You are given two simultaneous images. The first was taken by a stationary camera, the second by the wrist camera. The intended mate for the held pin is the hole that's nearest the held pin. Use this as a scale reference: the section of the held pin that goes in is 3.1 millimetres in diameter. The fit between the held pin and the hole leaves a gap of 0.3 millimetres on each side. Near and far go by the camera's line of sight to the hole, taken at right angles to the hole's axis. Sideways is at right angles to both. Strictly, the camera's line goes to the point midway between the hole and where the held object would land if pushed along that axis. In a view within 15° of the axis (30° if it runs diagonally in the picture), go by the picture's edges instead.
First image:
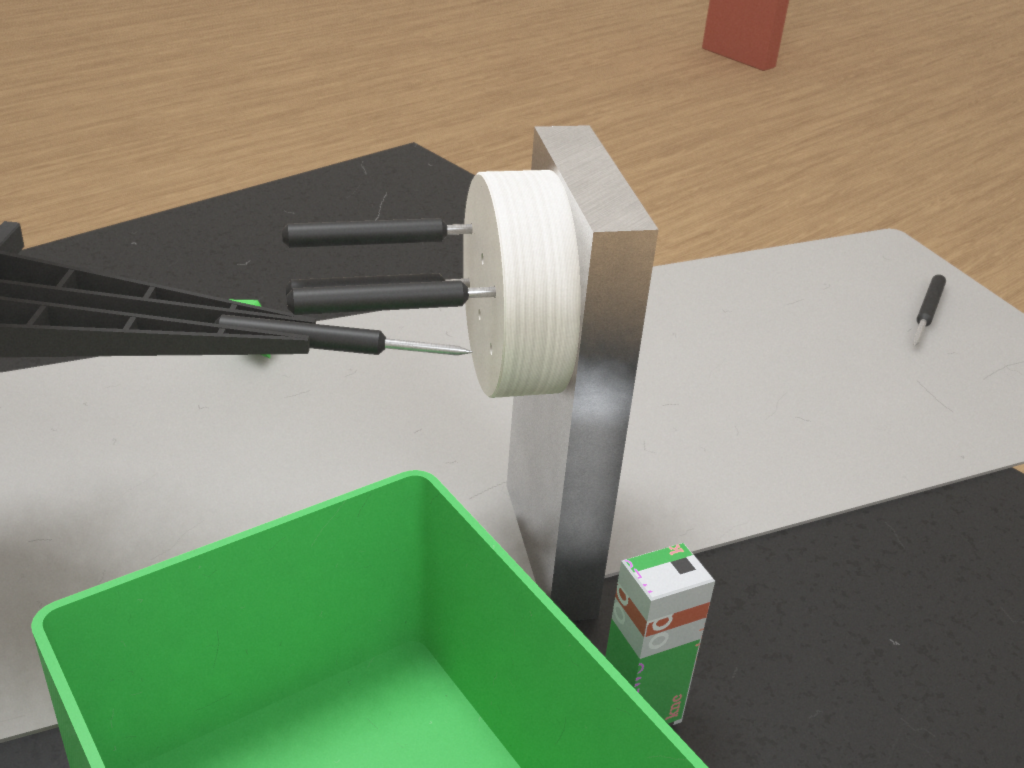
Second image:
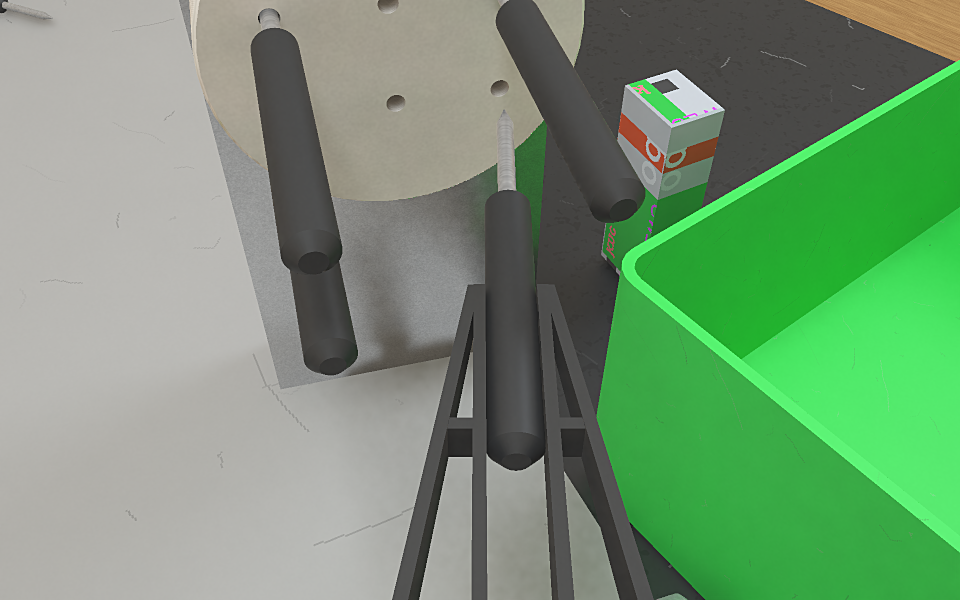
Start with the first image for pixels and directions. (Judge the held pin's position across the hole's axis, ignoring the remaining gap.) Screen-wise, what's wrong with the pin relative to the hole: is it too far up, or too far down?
It's too far down on the screen.

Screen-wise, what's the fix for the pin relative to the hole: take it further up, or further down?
Take it further up on the screen.

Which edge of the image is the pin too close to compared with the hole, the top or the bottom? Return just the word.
bottom

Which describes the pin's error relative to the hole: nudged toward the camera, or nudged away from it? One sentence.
It's nudged away from the camera.

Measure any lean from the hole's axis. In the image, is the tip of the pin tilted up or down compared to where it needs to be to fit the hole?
down

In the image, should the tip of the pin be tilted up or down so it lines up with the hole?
up

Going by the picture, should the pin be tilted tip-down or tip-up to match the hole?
tip-up

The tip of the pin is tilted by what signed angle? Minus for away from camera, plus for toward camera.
+11°
